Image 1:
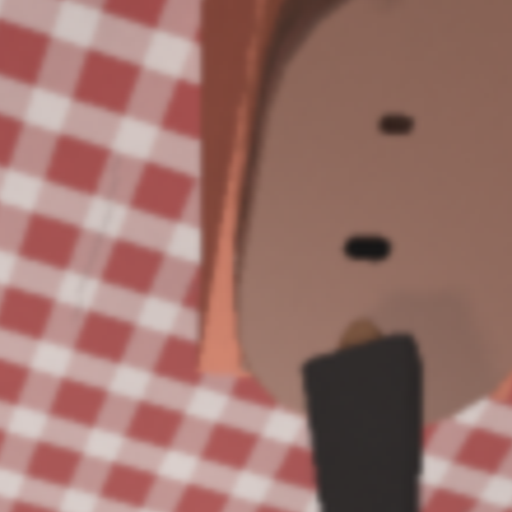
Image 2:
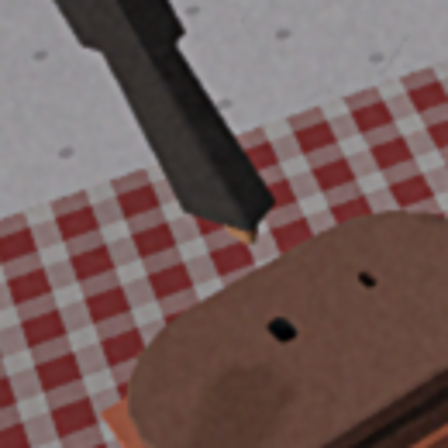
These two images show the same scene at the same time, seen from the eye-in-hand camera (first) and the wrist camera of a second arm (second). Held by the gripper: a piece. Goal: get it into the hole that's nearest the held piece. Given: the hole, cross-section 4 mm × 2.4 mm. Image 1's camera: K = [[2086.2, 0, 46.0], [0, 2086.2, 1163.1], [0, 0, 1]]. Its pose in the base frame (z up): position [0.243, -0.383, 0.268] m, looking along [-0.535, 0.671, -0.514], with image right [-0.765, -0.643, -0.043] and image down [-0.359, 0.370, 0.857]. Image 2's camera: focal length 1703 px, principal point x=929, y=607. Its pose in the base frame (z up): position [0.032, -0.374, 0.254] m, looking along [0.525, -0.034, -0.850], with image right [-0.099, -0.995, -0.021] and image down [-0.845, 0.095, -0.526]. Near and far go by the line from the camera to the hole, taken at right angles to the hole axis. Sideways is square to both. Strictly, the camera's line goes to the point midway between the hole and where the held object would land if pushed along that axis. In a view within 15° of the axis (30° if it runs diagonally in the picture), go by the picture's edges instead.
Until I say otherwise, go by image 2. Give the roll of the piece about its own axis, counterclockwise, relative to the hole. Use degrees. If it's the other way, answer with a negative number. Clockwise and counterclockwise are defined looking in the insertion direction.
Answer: 26
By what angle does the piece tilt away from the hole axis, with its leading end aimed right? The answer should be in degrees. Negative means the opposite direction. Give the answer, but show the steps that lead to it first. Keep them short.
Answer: Leading end at x=249, y=239
20 mm back along its center line: x=163, y=91
If it were straight, that would be at x=170, y=85
The difference has a component of 8.8 px left
At about 11.34 px/mm, that's 8.8 / 11.34 = 0.8 mm
Its rear end leans asin(0.8 / 20) = 2° that way, so its leading end points right
=> 2
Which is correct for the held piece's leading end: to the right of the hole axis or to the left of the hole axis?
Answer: Right
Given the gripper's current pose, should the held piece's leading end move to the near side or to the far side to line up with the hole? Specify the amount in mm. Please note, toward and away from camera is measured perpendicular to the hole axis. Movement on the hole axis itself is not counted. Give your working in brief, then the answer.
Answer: Image 2: leading end at x=249, y=239, hole at x=282, y=329
Image 1: leading end at x=360, y=324, hole at x=367, y=248
Let g be the gap along the axis, d the offset away from image 2's camera, and s the offset to the right in image 2
s ≈ 1.2 mm
In image 2 it looks 9.3 mm out along the axis: 0.72 g + 0.7 d = 9.3
In image 1 it looks 5.3 mm out along the axis: 0.58 g - 0.35 d - 0.73 s = 5.3
Solving: g = 11.5 mm, d = 1.4 mm
=> 1.4 mm to the near side
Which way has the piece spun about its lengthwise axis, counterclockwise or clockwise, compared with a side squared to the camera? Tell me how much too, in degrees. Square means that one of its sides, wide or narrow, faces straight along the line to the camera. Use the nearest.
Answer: Hard to tell from this view: somewhere between 27° counterclockwise and 61° counterclockwise. I'd look again from closer, or from another side.
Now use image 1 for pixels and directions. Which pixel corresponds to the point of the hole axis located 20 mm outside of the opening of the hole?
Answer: x=377, y=414
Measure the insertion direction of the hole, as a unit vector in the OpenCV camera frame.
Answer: [0.04, -0.86, 0.51]
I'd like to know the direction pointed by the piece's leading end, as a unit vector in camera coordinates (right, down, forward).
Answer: [0.04, -0.88, 0.48]
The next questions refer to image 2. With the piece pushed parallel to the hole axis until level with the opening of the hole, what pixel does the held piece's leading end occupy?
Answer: x=287, y=316
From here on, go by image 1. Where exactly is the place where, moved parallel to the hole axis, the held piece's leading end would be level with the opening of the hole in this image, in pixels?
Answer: x=355, y=230
